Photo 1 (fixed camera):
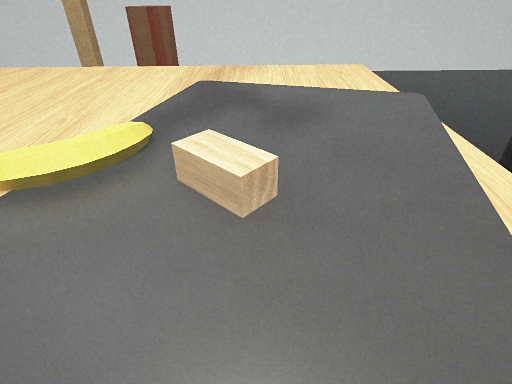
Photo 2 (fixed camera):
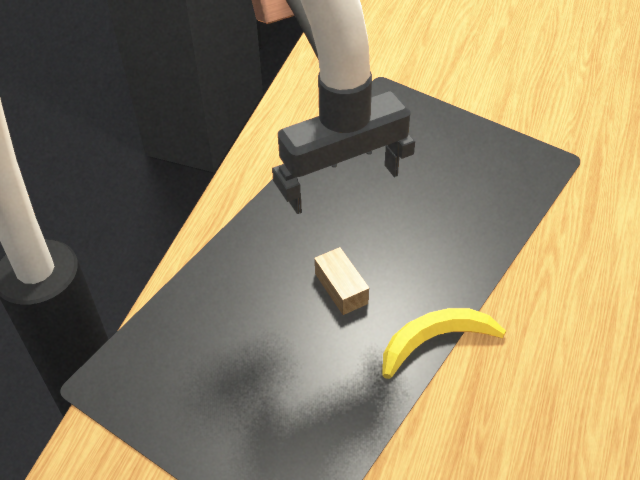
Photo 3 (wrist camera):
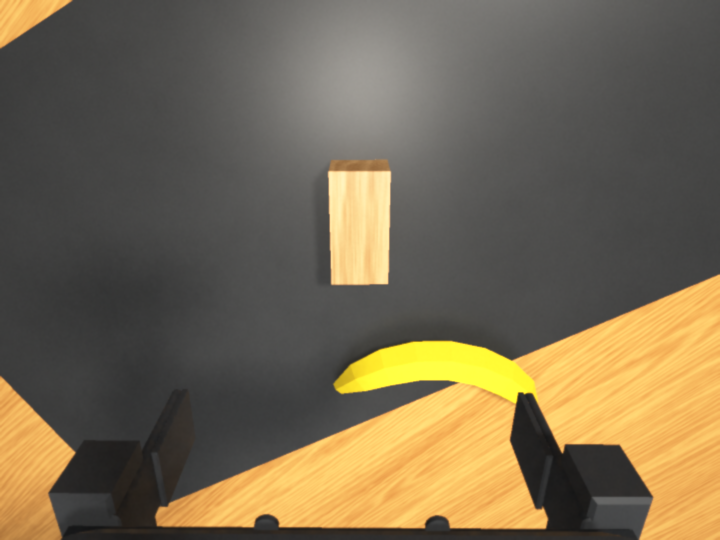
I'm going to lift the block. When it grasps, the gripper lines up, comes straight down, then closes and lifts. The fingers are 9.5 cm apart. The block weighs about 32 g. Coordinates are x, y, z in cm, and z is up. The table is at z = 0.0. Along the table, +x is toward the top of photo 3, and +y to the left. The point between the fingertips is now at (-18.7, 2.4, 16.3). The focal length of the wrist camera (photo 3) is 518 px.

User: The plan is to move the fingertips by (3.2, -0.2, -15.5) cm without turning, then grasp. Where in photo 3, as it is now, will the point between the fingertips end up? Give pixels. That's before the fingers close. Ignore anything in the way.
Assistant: (358, 178)

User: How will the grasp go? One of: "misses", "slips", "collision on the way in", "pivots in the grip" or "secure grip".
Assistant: secure grip
